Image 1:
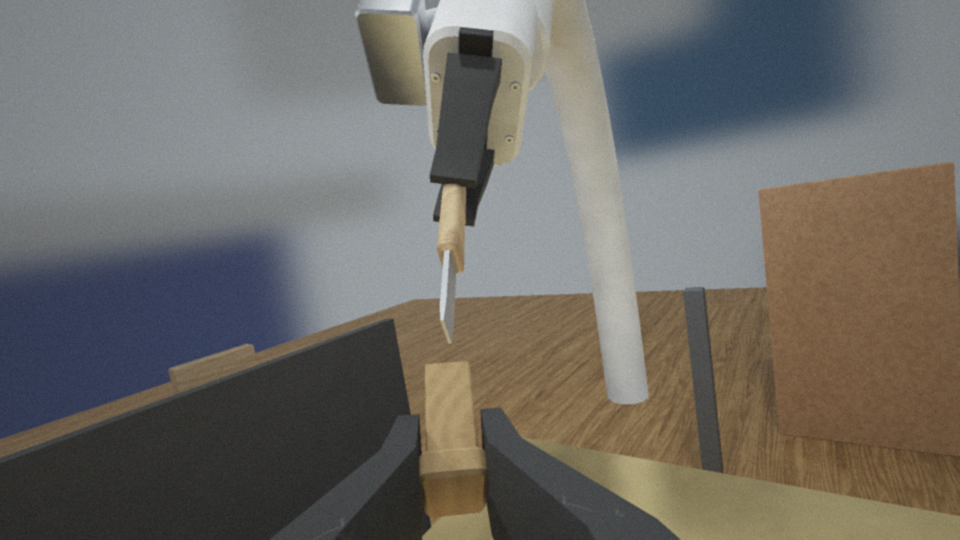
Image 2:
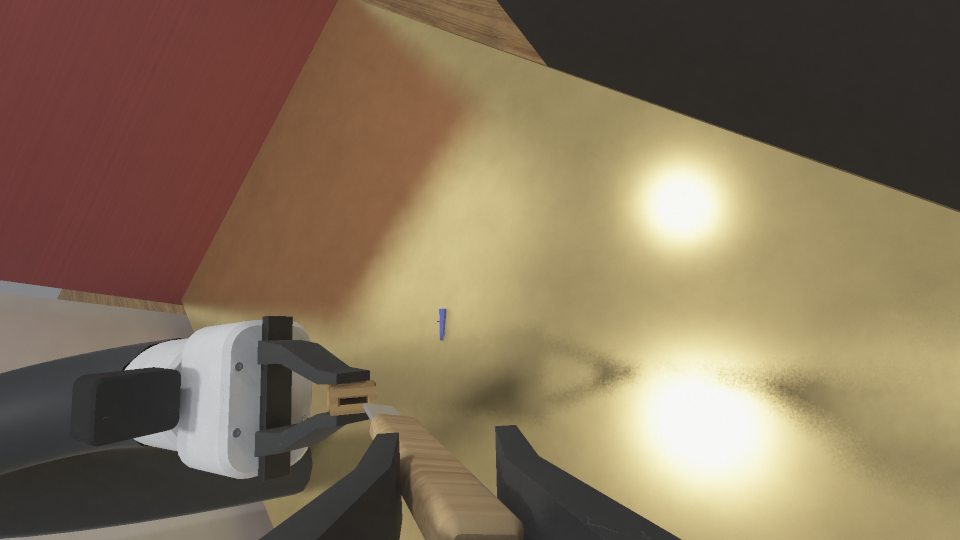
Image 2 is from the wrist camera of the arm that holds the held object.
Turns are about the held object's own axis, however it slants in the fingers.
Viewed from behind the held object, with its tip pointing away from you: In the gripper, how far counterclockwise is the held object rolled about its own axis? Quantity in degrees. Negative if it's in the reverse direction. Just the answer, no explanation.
-13
